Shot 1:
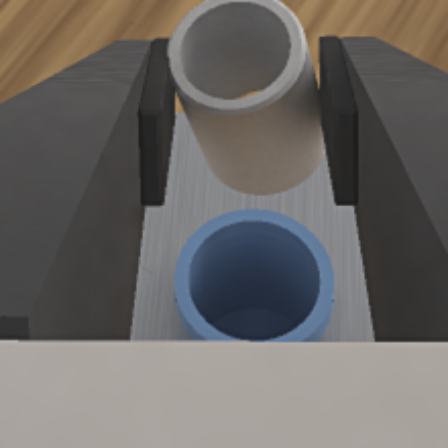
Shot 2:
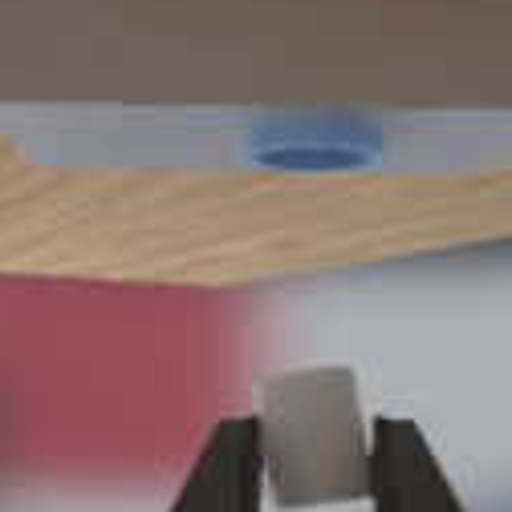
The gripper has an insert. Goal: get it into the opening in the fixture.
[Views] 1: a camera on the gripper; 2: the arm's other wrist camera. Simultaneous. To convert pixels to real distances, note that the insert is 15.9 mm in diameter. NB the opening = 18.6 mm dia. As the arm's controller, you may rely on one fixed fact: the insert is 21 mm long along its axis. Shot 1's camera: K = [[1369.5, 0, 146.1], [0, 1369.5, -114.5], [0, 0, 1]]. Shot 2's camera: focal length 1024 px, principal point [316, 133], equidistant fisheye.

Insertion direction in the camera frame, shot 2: [0.00, -0.97, 0.23]
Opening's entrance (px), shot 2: [313, 159]
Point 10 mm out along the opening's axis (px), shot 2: [313, 220]
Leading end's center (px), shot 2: [303, 376]
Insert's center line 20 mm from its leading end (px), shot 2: [324, 500]
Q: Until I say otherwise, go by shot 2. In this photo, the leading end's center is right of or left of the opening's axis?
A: Left
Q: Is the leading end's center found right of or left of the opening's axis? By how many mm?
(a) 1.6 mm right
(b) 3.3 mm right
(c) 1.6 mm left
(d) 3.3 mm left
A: c
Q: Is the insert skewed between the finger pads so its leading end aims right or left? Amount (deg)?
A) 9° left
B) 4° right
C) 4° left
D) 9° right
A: A
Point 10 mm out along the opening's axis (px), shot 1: [253, 242]
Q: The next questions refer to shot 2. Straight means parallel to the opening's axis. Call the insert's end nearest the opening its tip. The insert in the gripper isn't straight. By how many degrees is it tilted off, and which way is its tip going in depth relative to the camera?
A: 7°, tip away from the camera
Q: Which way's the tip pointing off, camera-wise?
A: Away from the camera.
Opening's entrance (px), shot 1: [253, 278]
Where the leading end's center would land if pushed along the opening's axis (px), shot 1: [265, 278]
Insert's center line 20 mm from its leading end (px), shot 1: [235, 52]
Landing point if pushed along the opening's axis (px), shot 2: [304, 159]
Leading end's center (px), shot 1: [264, 135]
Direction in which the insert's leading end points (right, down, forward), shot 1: [0.23, 0.60, 0.77]
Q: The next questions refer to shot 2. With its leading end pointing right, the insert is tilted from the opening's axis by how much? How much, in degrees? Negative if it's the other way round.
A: -9
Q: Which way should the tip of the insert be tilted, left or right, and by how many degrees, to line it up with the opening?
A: Right, 9 degrees
